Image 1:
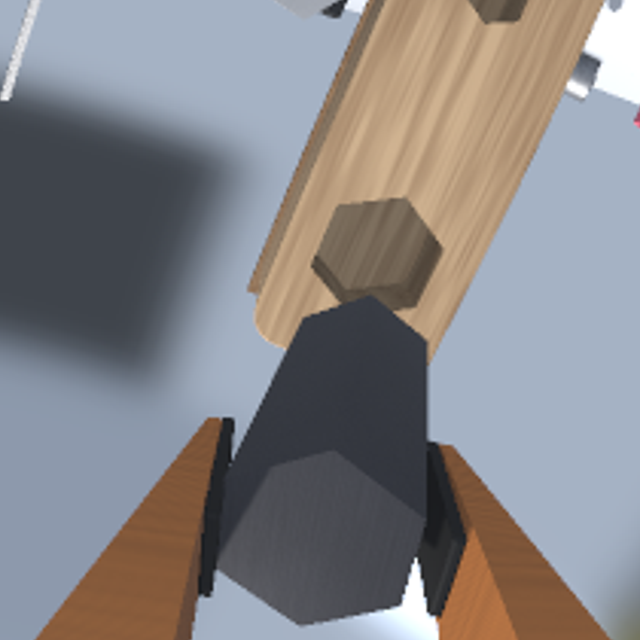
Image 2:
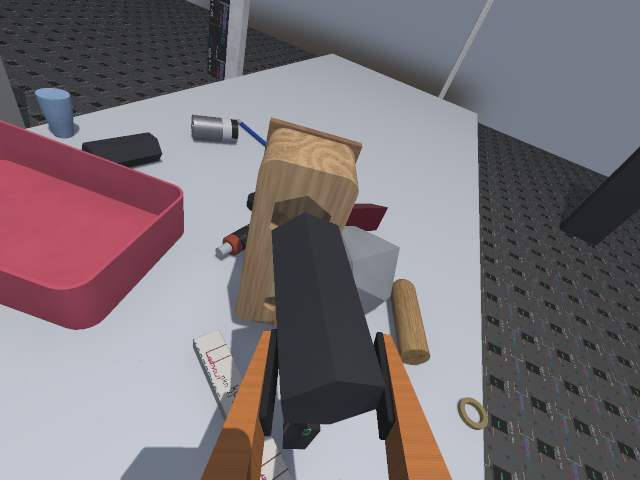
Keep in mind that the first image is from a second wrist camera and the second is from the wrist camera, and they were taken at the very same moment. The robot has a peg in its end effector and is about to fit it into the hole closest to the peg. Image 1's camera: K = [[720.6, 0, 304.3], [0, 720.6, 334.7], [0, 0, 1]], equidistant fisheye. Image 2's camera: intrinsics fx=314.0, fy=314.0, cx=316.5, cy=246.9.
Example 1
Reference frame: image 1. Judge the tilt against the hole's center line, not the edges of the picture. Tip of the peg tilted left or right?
Right

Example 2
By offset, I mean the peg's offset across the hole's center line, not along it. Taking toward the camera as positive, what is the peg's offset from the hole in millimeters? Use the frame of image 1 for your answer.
-13 mm

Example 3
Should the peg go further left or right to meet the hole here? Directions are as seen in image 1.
right

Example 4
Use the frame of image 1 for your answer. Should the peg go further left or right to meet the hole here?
right

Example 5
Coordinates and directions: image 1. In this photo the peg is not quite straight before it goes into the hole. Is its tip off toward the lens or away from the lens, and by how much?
Away from the lens, 5°

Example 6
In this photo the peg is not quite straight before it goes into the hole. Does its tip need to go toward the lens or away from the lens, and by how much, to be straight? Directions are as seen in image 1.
Toward the lens, 5°

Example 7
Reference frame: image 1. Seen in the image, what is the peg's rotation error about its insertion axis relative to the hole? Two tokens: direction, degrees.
anticlockwise 14
